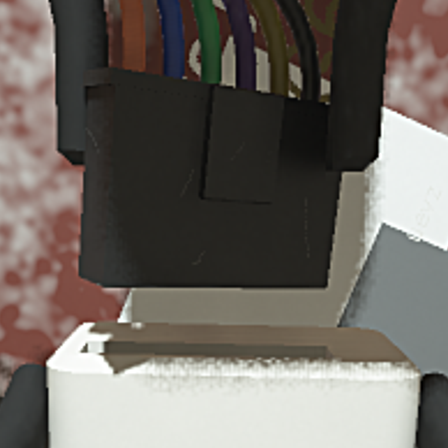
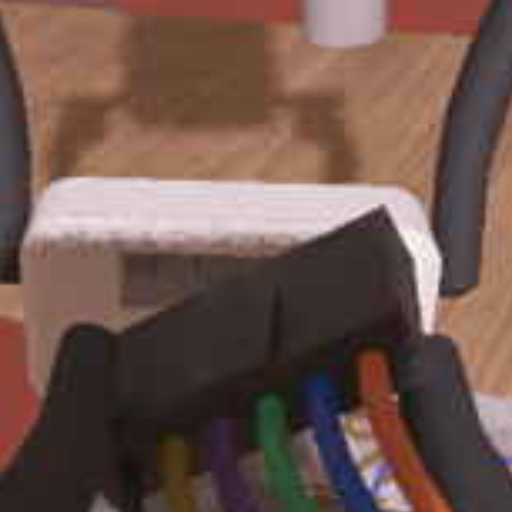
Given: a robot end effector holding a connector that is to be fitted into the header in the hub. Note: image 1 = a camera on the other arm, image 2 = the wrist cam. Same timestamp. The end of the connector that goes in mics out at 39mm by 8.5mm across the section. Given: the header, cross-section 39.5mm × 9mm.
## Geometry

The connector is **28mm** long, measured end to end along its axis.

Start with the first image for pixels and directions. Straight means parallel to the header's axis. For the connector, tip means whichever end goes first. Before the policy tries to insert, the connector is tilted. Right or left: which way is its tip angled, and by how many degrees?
Left, 4.2 degrees

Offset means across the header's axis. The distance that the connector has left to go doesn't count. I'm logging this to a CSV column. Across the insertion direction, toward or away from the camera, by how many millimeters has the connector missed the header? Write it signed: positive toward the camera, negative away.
4

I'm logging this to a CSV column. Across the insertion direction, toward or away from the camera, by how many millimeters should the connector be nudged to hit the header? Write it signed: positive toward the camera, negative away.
-4

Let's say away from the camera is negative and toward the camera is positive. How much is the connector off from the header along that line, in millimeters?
+4 mm
